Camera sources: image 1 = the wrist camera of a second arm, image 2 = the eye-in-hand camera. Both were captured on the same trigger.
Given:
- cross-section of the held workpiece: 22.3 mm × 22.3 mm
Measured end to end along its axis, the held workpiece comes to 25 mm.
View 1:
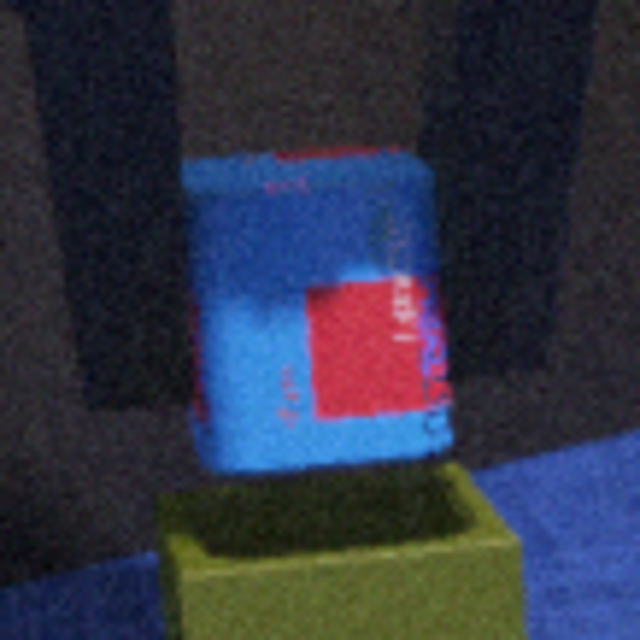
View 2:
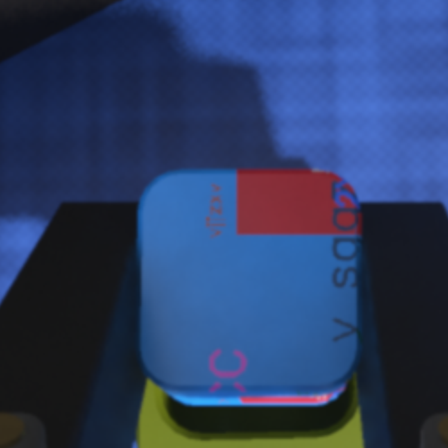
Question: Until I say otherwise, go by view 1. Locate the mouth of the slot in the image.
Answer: (328, 515)
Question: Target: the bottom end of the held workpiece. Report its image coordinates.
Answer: (319, 441)
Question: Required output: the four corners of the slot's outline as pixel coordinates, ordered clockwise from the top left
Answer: (186, 498), (434, 472), (480, 533), (210, 562)
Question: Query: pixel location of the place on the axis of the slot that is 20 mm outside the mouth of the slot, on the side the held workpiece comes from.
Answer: (311, 298)
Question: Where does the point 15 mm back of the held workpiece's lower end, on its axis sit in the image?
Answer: (306, 278)
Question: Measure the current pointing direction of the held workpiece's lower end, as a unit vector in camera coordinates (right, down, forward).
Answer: [0.06, 0.95, 0.31]
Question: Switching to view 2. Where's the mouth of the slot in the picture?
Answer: (257, 335)
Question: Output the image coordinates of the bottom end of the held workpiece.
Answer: (255, 311)
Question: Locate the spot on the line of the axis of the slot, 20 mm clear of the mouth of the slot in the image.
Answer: (252, 314)
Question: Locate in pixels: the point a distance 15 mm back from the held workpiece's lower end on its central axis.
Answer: (251, 292)
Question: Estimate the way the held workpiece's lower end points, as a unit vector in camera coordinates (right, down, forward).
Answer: [0.00, 0.15, 0.99]
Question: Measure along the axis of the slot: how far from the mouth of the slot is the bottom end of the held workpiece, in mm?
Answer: 6.5 mm
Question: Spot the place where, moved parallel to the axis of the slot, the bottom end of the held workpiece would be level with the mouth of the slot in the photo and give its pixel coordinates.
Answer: (256, 318)
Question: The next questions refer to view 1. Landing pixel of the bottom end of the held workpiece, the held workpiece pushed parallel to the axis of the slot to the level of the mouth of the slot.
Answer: (324, 509)
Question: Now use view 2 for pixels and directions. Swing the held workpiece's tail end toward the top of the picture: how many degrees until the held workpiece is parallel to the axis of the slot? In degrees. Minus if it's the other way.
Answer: 0
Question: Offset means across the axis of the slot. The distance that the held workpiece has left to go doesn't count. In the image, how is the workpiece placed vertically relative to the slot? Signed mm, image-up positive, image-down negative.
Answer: +2.1 mm
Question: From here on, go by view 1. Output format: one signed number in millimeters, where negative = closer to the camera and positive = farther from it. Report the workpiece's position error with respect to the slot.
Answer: 2.1
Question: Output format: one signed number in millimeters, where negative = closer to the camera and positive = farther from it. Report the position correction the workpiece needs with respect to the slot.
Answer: -2.1
